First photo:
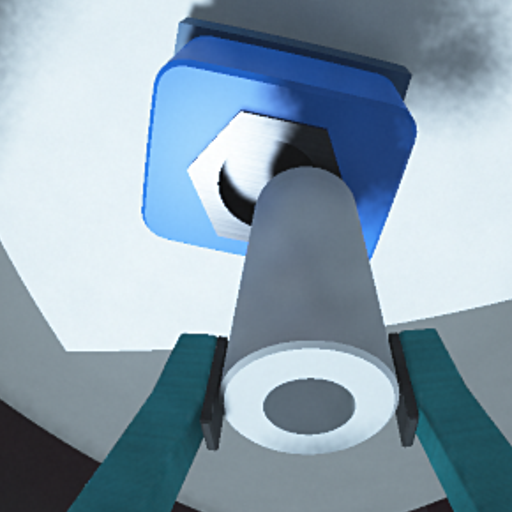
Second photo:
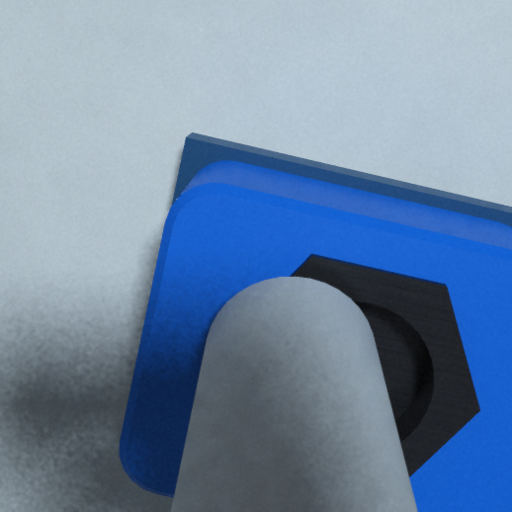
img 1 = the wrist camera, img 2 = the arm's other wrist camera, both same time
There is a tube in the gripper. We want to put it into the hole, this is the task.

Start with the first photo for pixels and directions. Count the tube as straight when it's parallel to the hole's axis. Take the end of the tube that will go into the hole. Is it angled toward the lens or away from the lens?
Away from the lens
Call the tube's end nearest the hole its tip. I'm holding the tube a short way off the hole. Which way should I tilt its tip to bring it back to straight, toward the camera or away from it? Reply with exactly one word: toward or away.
toward
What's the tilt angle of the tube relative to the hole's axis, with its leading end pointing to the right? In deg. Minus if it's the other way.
0
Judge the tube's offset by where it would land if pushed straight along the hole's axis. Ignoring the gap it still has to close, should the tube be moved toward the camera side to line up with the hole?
Yes
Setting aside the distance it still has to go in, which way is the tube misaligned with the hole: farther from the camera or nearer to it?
Farther
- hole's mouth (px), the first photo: (268, 187)
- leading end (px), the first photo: (305, 214)
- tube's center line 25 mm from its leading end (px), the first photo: (306, 252)
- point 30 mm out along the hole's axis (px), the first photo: (262, 237)
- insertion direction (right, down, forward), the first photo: [0.00, -0.40, 0.91]
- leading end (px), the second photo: (290, 355)
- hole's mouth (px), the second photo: (350, 381)
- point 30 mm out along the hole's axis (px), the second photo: (365, 450)
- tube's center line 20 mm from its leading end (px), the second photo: (291, 407)
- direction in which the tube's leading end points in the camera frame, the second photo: [0.00, -0.31, 0.95]
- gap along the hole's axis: 5 mm
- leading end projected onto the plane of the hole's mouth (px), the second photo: (290, 347)
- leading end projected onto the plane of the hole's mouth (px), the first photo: (305, 206)
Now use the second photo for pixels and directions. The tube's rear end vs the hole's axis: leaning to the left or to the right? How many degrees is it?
1° left
